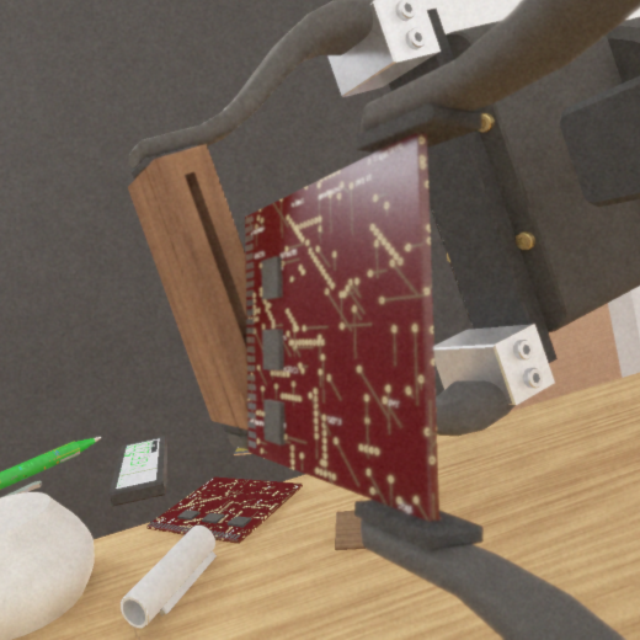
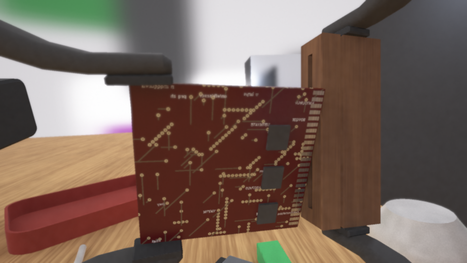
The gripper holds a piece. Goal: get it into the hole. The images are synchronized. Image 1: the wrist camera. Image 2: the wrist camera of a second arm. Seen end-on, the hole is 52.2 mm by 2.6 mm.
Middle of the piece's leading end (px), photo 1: (249, 332)
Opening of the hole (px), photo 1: (229, 286)
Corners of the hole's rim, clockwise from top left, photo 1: (184, 174), (194, 171), (274, 395), (264, 400)
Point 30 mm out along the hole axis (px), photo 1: (302, 266)
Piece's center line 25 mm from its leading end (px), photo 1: (309, 329)
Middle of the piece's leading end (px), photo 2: (309, 164)
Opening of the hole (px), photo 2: (310, 131)
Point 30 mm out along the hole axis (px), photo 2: (223, 131)
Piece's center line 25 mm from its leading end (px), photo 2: (237, 167)
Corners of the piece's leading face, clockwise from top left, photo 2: (322, 90), (325, 91), (298, 225), (296, 222)
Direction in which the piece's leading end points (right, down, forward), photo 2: [0.97, -0.01, 0.23]
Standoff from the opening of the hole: 0.6 mm
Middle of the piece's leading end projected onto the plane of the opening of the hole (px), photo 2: (310, 164)
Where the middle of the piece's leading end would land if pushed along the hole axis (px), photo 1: (248, 333)

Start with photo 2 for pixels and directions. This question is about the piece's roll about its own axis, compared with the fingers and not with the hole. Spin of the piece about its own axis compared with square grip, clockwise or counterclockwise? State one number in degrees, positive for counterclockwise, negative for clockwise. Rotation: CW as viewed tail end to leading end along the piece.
0

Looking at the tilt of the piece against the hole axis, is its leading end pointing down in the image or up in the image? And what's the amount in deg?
0°

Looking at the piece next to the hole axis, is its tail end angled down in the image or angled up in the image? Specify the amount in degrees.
0°

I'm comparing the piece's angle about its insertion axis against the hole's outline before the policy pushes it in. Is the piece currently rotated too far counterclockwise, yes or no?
No.

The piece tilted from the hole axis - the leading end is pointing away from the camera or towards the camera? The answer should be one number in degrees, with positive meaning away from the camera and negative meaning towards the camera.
-1

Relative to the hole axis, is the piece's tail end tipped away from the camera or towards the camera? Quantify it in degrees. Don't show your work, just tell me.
Away, 1°
